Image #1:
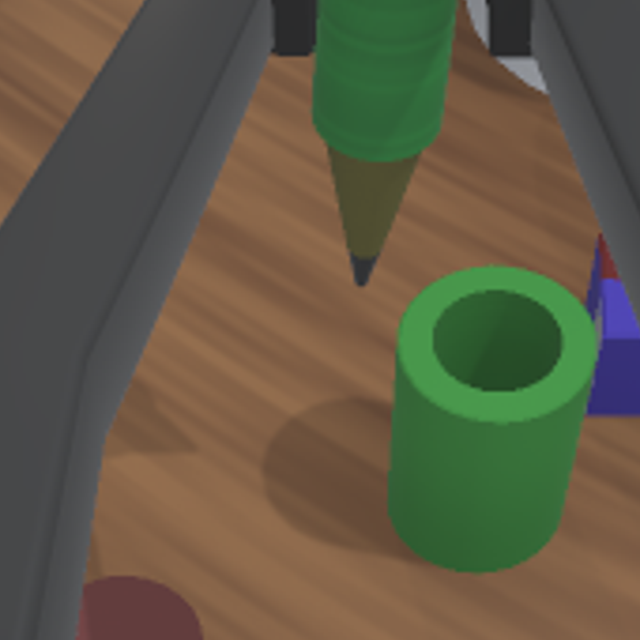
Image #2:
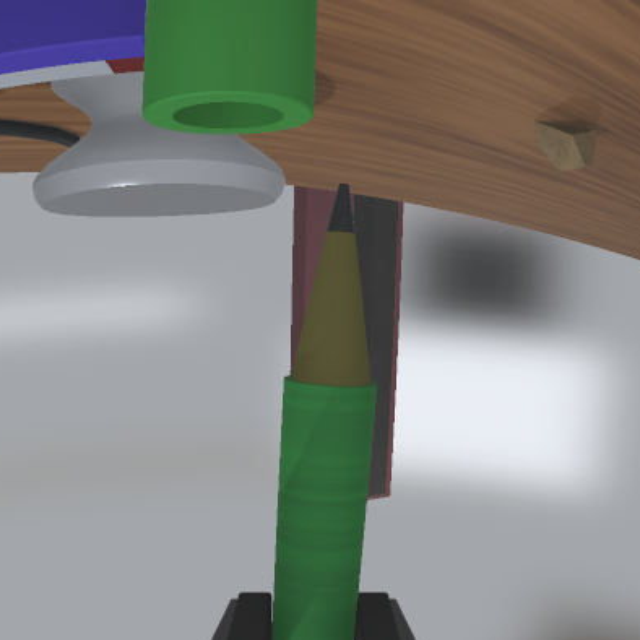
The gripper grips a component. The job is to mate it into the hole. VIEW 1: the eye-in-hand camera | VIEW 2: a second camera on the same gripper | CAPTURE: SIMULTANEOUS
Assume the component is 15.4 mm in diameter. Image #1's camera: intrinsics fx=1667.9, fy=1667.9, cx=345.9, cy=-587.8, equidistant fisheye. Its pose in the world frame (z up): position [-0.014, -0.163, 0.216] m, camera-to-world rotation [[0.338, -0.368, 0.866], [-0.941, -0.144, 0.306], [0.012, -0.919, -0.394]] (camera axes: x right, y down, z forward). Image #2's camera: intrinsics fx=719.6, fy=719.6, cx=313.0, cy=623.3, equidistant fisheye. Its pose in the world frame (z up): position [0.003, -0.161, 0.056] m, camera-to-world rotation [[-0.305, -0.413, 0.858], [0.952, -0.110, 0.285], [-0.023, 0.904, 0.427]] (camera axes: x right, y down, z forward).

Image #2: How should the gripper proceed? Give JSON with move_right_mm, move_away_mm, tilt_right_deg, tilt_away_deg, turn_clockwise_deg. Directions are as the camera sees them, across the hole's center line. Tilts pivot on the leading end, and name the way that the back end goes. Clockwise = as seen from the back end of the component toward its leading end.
{"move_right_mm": -18.5, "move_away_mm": -0.3, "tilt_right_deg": 2, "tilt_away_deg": -1, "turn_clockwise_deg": 0}
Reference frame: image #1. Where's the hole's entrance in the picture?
(497, 340)
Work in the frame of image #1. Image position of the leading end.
(361, 282)
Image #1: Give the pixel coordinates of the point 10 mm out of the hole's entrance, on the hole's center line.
(503, 297)
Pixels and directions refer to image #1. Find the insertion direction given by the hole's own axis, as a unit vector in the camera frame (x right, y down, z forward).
[-0.01, 0.92, 0.39]
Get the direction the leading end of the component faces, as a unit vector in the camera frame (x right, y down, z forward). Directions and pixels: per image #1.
[-0.05, 0.93, 0.37]
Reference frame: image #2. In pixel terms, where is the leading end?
(344, 184)
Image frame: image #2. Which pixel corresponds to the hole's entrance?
(227, 116)
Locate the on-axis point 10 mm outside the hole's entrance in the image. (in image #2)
(226, 173)
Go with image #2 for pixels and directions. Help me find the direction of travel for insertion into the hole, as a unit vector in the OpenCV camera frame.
[0.02, -0.90, -0.43]
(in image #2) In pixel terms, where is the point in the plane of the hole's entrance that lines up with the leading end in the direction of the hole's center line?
(345, 118)
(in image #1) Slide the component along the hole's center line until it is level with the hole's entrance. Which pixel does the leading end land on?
(359, 331)
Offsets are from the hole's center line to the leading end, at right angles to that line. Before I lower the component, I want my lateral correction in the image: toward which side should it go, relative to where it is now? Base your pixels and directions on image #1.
The right.
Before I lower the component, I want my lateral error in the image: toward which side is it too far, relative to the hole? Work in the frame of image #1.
The left.
